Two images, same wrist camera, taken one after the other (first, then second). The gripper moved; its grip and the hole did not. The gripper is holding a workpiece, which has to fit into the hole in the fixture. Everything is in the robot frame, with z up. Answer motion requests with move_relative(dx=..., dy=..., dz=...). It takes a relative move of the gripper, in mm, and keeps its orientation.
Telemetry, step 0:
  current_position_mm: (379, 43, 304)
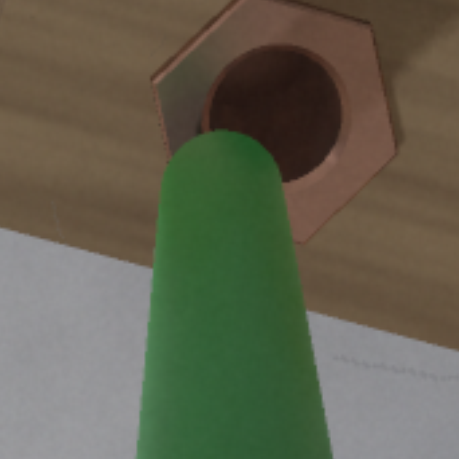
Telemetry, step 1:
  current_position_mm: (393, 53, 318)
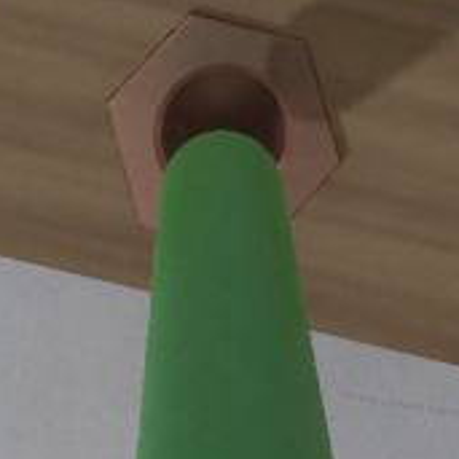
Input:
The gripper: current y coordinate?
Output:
53
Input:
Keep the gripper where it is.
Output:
move_relative(dx=0, dy=0, dz=0)
